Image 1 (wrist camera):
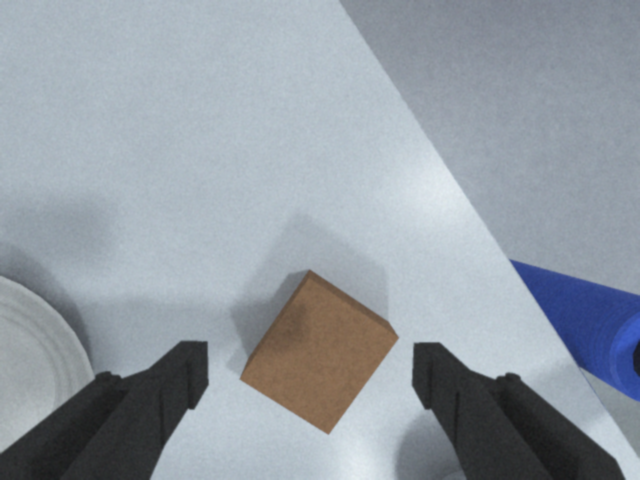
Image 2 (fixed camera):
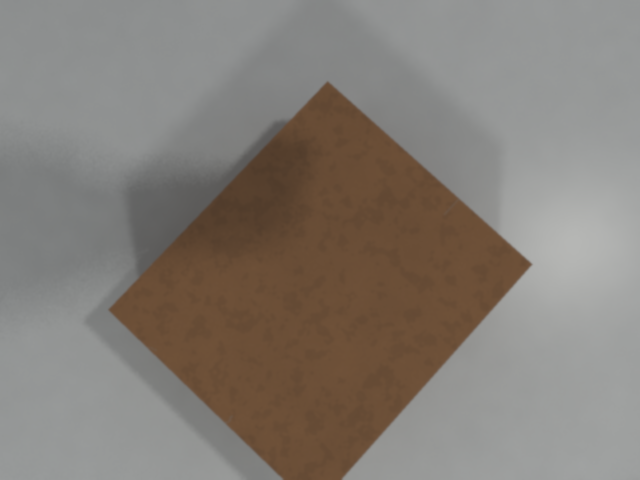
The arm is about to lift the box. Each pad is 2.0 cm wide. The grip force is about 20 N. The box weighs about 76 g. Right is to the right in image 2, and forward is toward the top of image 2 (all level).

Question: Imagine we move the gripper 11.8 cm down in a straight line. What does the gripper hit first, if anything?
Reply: Nothing
